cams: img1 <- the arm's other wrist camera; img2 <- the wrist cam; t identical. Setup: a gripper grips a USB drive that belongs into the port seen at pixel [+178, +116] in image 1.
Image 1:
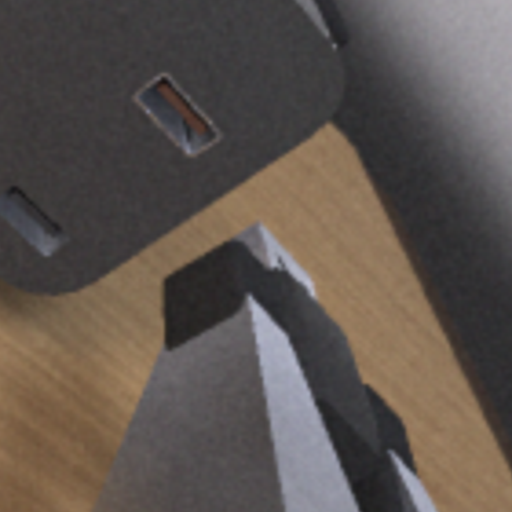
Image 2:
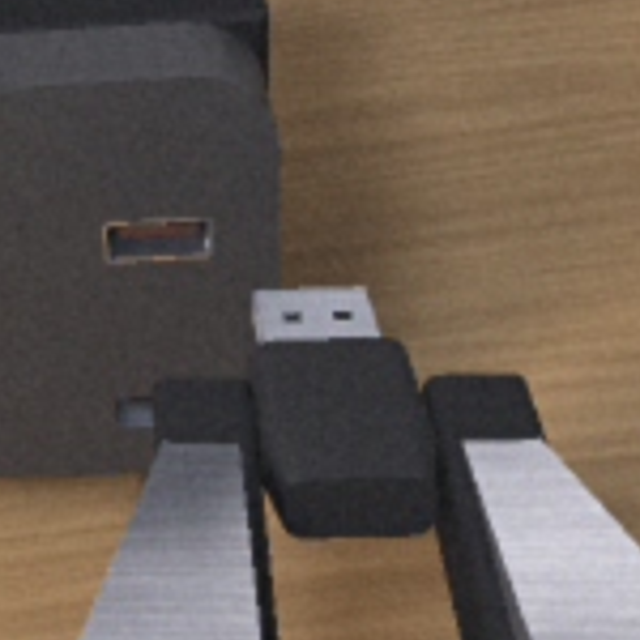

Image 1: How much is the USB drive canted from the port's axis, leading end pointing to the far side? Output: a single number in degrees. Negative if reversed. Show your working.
If it were straight, the USB drive would be seen about 38° from end-on
It's seen about 38° from end-on
Its back end leans 38 - 38 = 0°
=> 0

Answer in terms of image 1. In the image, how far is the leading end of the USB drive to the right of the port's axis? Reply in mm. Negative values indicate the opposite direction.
7.1

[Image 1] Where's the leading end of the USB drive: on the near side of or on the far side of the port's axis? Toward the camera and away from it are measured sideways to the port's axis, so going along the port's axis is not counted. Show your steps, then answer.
Image 1: leading end at [270, 258], port at [178, 116]
Image 2: leading end at [309, 304], port at [158, 239]
Let g be the gap along the axis, d the offset away from image 1's camera, and s the offset to the right in image 1
s ≈ 7.1 mm
In image 1 it looks 20.2 mm out along the axis: 0.52 g + 0.86 d - 0.03 s = 20.2
In image 2 it looks 15.7 mm across the axis (right is positive): 0.89 d + 0.46 s = 15.7
Solving: g = 16.2 mm, d = 14.0 mm
=> Far side

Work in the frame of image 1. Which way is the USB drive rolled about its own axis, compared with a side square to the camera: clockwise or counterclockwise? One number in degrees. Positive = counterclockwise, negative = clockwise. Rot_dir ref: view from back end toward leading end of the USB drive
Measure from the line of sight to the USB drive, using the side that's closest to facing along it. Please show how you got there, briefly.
Across its leading end, its midline runs from [255, 267] to [285, 248]
Square to the camera, that would run from [253, 262] to [287, 253]
So it's rolled about 21° counterclockwise
=> 21
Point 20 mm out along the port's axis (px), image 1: [195, 200]
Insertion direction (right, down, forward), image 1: [0.01, -0.57, 0.82]
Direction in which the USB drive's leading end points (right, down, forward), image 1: [0.00, -0.56, 0.83]
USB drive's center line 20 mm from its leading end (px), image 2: [337, 417]
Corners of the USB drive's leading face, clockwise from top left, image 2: [254, 289], [365, 285], [363, 319], [253, 323]
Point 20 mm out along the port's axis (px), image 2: [167, 335]
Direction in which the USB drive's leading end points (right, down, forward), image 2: [0.04, -0.52, 0.85]
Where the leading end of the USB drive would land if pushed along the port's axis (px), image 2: [290, 227]
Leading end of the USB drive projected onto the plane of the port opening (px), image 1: [250, 187]

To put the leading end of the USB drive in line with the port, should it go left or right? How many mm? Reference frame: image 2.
Left, 15.7 mm

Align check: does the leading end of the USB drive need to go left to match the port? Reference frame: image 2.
Yes
